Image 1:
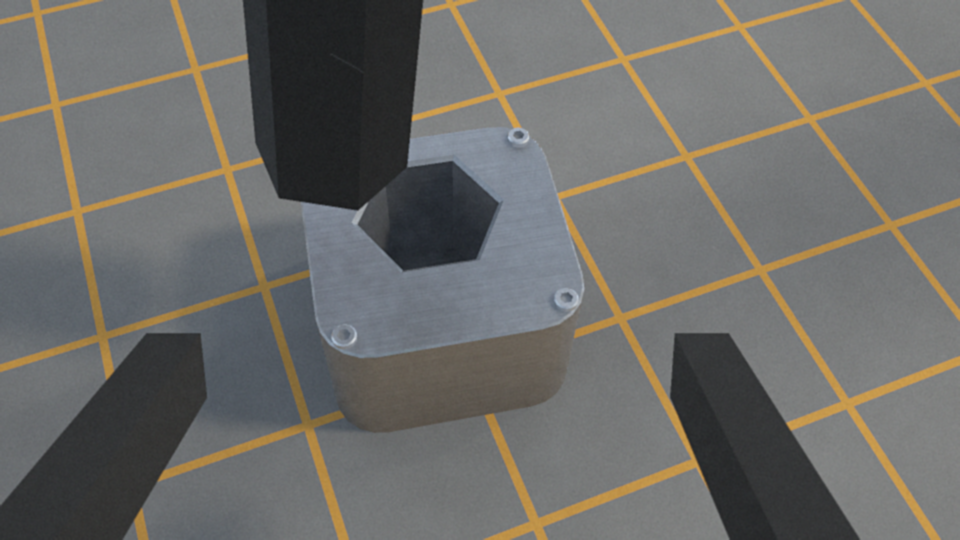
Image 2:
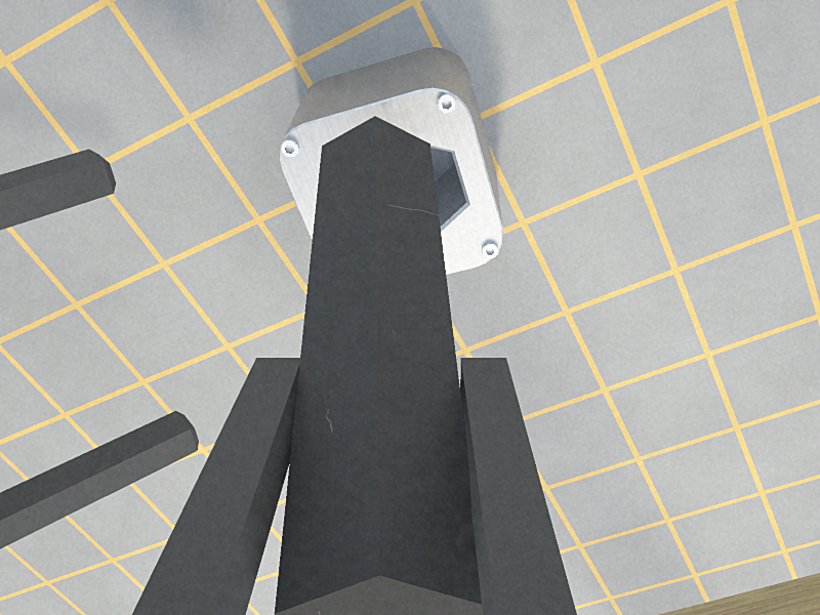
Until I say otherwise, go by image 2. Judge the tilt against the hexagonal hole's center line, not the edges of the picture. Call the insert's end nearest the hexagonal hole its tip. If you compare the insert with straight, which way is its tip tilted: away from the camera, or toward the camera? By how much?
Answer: Toward the camera, 5 degrees
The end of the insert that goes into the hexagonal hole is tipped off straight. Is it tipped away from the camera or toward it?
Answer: toward
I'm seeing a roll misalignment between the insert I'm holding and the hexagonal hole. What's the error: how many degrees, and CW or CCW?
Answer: 17° CW
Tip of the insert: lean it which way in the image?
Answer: Right
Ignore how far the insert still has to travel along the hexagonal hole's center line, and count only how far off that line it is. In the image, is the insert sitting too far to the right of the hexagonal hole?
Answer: No
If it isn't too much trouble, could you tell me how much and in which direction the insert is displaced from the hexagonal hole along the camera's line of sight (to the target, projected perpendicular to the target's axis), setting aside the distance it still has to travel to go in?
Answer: 17 mm toward the camera
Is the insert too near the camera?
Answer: Yes
